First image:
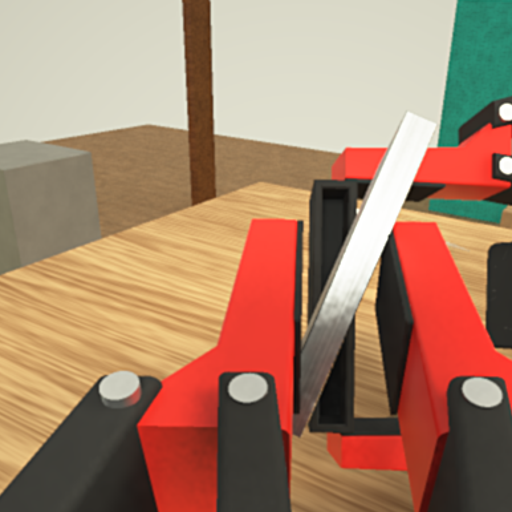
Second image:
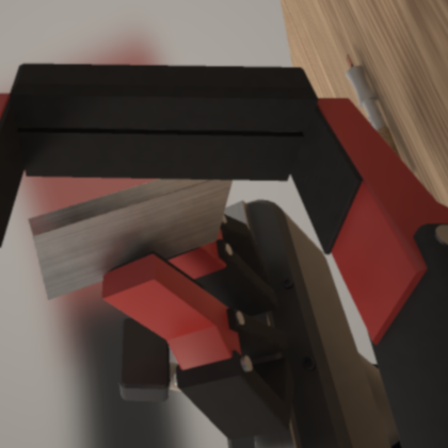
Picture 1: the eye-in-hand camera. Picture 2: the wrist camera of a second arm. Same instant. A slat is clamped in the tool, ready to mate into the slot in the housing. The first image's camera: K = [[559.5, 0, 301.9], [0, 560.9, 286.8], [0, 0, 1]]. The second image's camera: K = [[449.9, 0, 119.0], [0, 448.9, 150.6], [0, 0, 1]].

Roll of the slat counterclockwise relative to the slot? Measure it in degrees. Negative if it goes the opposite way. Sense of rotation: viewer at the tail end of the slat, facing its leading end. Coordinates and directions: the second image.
-23
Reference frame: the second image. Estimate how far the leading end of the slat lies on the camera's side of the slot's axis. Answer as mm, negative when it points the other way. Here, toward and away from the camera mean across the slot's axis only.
0.6
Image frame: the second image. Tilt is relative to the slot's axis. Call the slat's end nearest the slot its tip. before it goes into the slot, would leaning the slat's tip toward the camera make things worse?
yes
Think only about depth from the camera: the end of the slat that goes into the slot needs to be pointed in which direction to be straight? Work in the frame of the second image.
Away from the camera
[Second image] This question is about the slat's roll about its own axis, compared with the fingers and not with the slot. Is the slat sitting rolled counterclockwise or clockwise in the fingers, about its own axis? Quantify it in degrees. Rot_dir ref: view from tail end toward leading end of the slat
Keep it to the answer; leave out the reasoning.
23 degrees clockwise
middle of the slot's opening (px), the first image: (334, 304)
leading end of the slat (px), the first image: (340, 283)
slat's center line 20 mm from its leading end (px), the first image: (347, 278)
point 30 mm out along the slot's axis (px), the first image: (347, 302)
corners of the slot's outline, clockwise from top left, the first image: (322, 187), (348, 188), (345, 424), (318, 424)
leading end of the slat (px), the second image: (135, 194)
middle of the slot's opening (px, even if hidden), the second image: (155, 164)
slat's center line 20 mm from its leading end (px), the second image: (134, 234)
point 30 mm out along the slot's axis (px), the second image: (149, 232)
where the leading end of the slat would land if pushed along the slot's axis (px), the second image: (137, 164)
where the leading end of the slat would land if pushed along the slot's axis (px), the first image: (335, 286)
